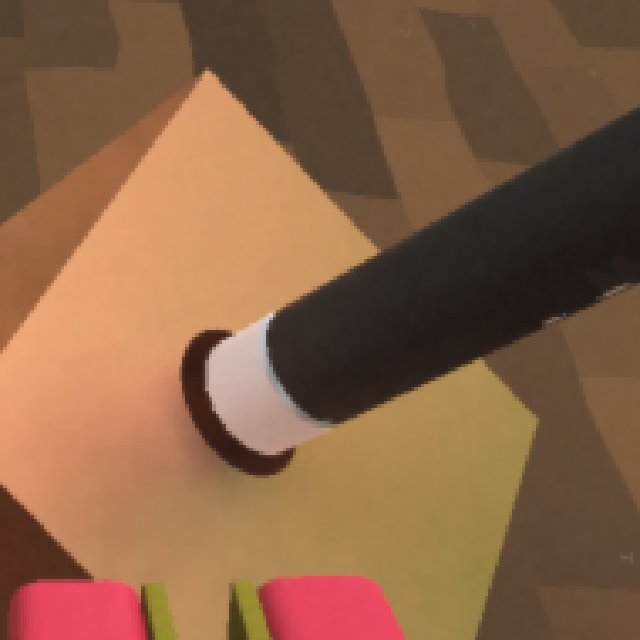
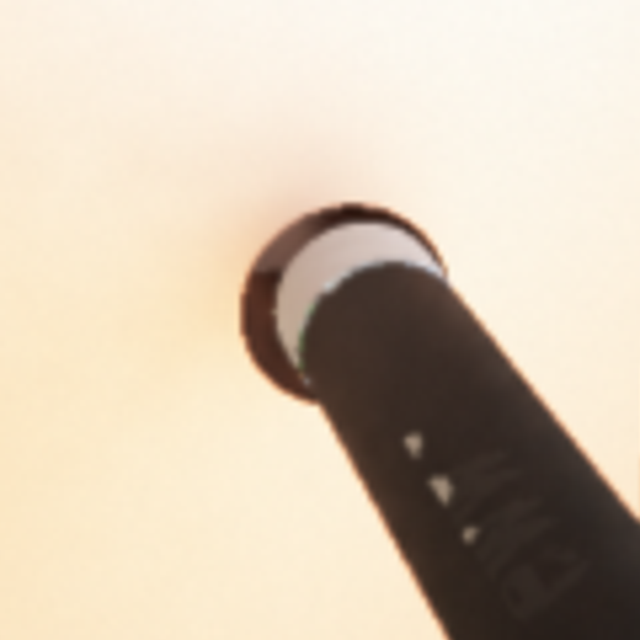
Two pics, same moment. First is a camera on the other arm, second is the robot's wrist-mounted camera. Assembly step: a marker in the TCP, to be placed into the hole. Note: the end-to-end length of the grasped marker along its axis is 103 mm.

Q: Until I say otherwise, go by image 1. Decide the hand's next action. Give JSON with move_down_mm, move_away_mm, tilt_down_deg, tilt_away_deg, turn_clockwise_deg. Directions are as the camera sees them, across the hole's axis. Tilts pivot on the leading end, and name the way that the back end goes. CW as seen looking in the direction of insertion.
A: {"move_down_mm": -0.1, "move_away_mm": 1.4, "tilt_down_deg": 0, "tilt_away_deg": 0, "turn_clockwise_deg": 0}
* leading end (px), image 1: (246, 399)
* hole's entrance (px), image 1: (240, 401)
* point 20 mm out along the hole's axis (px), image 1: (374, 332)
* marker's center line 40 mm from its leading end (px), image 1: (546, 243)
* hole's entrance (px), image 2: (346, 307)
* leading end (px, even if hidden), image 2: (356, 300)
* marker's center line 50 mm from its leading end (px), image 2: (548, 588)
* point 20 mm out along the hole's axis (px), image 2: (406, 402)
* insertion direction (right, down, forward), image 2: [-0.23, -0.33, 0.92]
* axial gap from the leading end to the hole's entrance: 2 mm
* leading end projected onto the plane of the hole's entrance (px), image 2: (351, 292)
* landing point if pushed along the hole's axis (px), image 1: (233, 405)

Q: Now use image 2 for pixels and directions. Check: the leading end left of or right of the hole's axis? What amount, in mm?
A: 0 mm
